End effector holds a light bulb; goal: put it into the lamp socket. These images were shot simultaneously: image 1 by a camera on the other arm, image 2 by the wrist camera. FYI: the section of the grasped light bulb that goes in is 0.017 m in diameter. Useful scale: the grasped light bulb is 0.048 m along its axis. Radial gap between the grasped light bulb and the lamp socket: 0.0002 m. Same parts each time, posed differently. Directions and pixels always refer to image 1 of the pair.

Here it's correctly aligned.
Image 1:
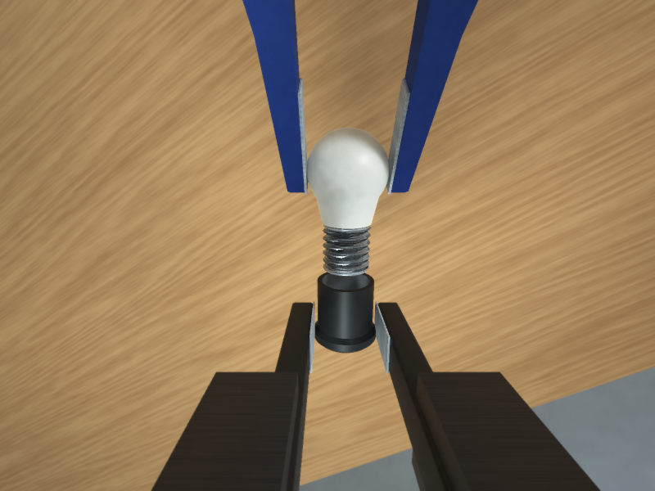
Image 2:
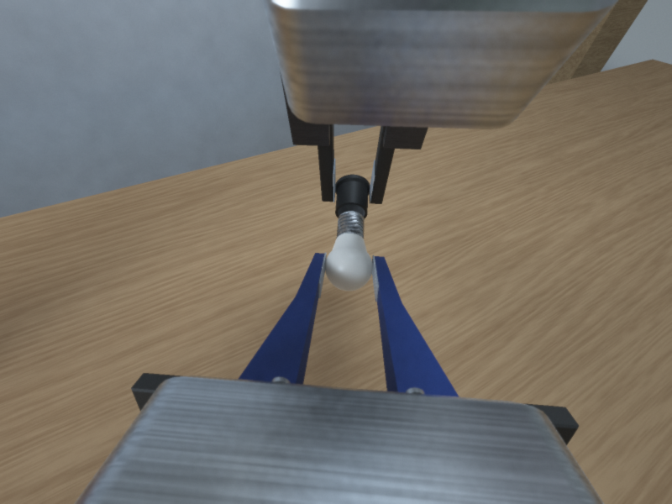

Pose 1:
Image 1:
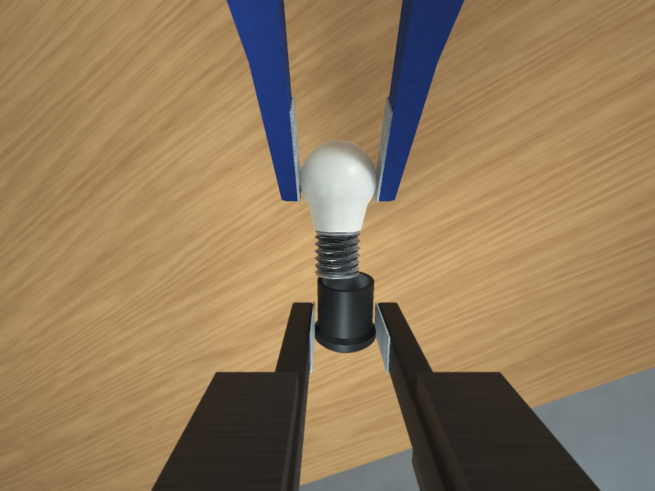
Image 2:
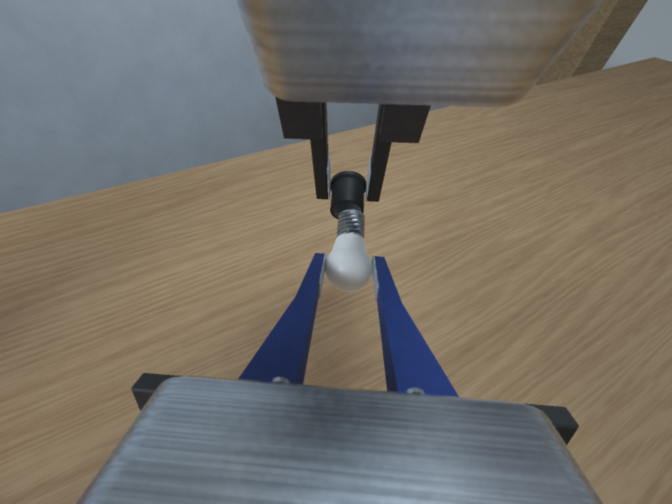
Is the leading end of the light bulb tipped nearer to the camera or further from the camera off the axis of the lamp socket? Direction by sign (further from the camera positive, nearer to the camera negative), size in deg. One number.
-7
